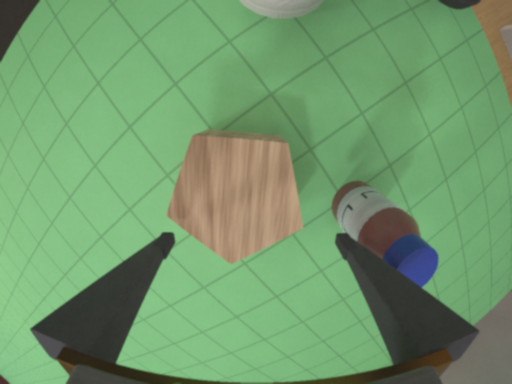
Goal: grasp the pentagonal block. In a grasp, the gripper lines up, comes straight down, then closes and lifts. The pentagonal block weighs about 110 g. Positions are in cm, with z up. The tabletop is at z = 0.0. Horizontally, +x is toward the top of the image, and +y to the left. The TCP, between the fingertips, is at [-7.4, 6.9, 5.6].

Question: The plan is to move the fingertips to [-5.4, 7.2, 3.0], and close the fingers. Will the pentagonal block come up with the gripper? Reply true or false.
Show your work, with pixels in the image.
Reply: Open fingertips: [179, 189] and [322, 190]
Their height above the table: 3.0 cm
Way in: a finger hits the pentagonal block at [172, 201].
Answer: false

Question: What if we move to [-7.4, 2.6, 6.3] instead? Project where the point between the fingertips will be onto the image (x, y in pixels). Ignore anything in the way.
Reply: [335, 244]

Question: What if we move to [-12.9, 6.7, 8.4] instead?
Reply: [258, 344]

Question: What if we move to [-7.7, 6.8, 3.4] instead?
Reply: [256, 225]

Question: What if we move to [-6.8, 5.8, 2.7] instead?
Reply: [272, 209]

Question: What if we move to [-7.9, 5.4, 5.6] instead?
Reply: [281, 247]

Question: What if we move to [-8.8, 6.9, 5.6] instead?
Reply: [255, 261]

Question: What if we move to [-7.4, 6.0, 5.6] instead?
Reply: [271, 239]

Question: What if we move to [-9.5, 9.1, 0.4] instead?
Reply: [225, 229]
